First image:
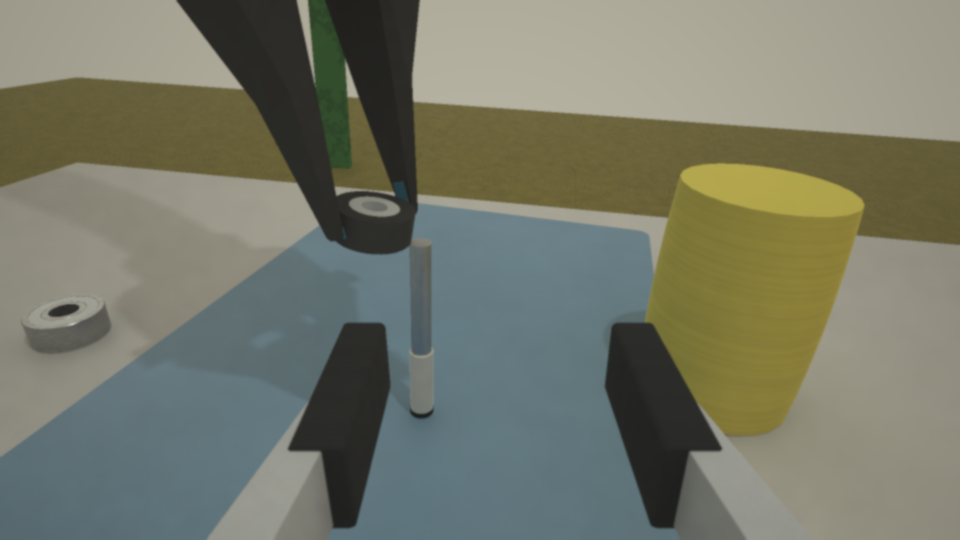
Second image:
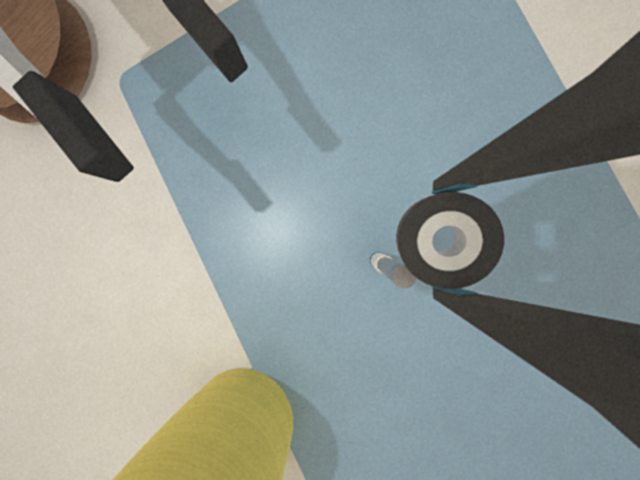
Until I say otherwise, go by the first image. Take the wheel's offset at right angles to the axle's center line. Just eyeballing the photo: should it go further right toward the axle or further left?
It should go further right.
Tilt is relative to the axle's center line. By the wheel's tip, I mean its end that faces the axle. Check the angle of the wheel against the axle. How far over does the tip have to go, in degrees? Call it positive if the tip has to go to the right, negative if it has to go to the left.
+9°
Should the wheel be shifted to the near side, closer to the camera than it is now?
No
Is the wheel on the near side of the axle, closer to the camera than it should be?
Yes
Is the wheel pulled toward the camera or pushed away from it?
pulled
